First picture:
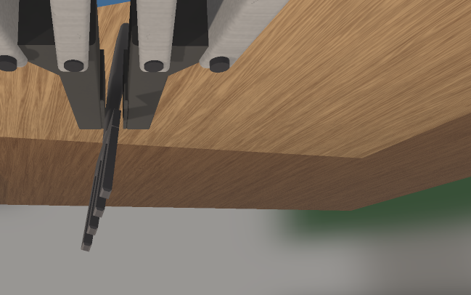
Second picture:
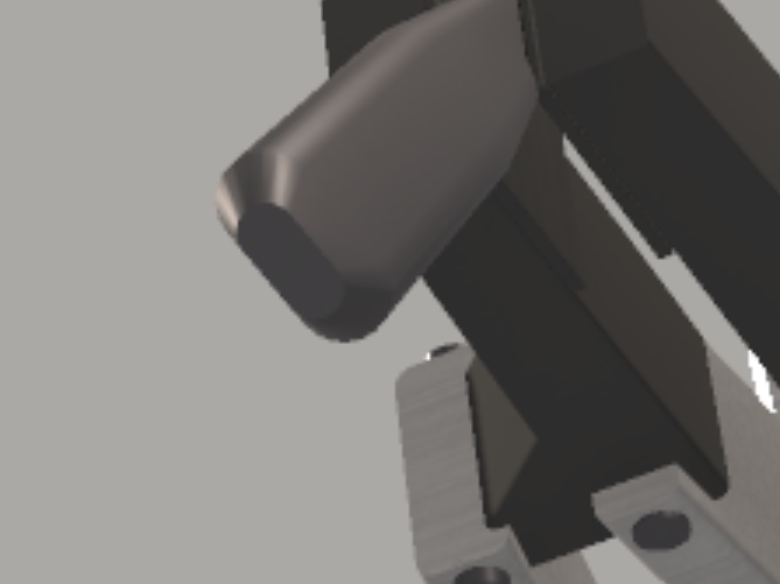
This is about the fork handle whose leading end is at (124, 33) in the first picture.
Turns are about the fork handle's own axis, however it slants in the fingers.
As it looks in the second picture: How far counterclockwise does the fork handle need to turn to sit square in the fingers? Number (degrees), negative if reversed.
-17
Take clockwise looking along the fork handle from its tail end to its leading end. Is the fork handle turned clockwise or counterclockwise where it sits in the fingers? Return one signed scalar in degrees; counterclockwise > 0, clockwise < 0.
-17
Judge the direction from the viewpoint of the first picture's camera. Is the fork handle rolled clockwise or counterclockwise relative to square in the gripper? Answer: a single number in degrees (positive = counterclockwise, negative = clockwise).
-17
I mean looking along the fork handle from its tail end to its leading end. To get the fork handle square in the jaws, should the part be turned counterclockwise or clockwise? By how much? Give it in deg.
17° counterclockwise
